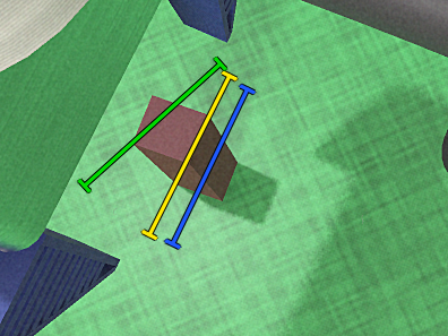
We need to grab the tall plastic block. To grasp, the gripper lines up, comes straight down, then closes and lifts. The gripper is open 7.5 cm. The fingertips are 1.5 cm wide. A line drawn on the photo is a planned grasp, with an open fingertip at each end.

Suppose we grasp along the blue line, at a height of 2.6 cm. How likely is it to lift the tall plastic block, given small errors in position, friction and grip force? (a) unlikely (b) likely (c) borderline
b
